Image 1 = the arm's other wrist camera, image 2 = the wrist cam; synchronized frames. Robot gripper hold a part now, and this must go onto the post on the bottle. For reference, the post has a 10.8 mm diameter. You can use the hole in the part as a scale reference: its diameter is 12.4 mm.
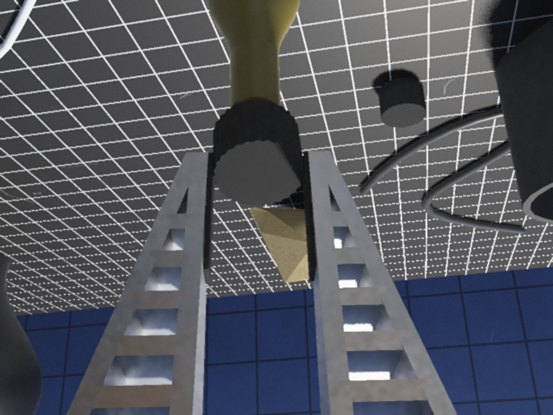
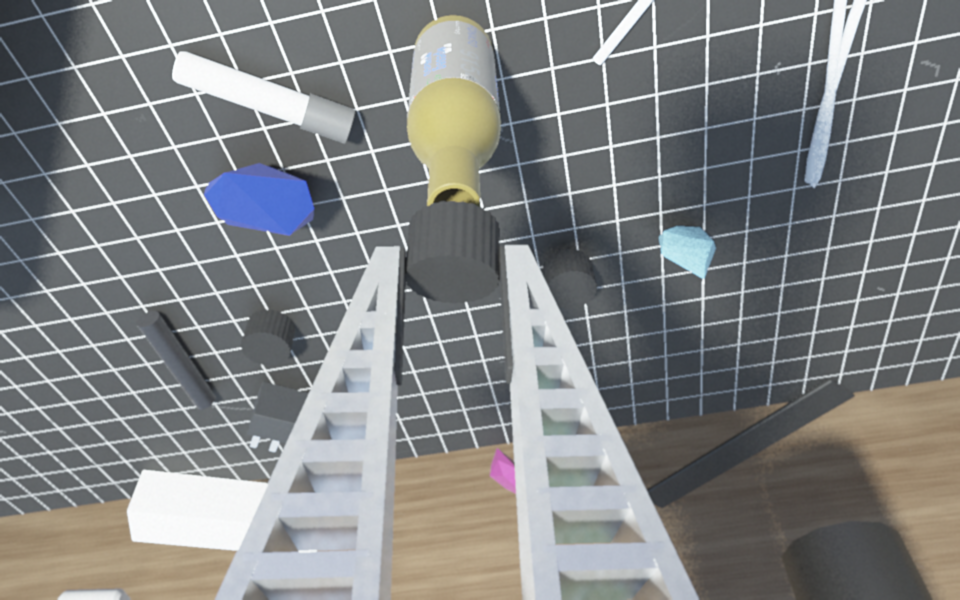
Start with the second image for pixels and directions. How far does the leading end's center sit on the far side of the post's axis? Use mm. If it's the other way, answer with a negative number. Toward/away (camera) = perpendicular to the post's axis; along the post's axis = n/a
0.9
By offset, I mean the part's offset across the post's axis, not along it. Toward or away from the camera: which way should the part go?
Toward the camera
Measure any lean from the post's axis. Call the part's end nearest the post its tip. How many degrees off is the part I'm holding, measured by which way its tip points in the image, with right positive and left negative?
2.3°
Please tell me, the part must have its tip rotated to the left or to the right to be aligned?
To the left.
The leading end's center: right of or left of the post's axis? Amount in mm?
0.0 mm
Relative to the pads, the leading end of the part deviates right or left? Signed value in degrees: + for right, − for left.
2.8
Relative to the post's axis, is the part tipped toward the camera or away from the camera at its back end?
Away
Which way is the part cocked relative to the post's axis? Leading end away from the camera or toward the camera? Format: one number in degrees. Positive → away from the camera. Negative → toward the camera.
-18.6
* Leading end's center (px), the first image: [256, 134]
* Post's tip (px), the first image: [255, 111]
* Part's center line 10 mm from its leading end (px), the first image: [258, 168]
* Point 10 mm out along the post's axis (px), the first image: [256, 153]
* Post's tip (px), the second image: [454, 206]
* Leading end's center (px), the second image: [454, 228]
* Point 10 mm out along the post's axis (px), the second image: [454, 236]
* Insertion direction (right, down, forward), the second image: [-0.03, -0.68, 0.74]
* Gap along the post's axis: 6.1 mm
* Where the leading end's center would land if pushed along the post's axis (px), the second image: [454, 210]
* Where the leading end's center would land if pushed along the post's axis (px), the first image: [255, 109]
